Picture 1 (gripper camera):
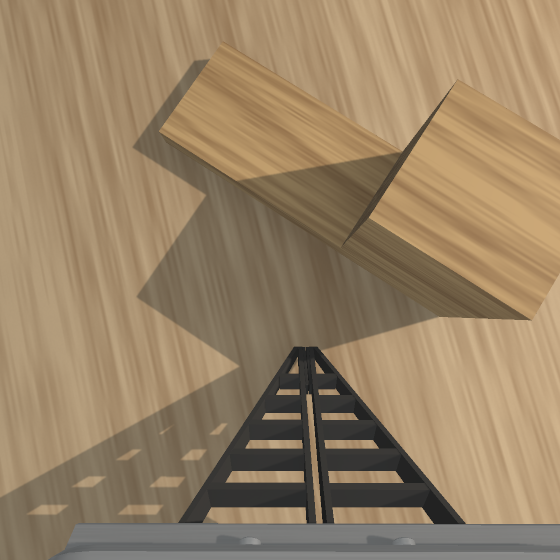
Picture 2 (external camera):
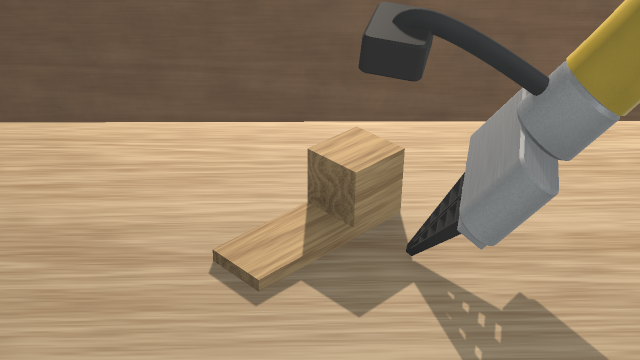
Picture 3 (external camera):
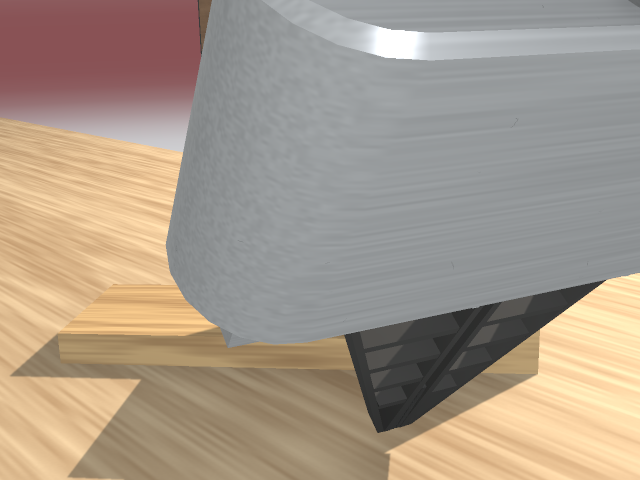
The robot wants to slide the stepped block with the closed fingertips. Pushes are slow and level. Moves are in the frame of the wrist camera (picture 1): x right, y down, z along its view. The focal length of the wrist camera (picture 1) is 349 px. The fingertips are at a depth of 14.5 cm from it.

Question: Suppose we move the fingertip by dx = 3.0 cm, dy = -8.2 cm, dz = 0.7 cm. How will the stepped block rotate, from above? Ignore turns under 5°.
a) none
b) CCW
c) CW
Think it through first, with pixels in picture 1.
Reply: The push goes from [305, 351] to [373, 159].
In picture 1, it goes mostly up.
The center of mass is at [401, 201]. Projected to the push's height, it's at [388, 212].
The push's line passes left of the center of mass.
Pushing up, left of the center of mass, turns it clockwise.
Answer: c

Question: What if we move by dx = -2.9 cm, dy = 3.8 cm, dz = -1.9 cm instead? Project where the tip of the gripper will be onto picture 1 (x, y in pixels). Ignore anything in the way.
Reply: [228, 465]

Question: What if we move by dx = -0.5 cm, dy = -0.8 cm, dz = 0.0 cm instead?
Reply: [294, 331]

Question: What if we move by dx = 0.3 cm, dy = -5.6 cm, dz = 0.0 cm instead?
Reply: [312, 217]

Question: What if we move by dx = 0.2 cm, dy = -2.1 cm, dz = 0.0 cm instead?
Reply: [311, 300]

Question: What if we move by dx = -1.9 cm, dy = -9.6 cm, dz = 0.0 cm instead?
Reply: [259, 120]
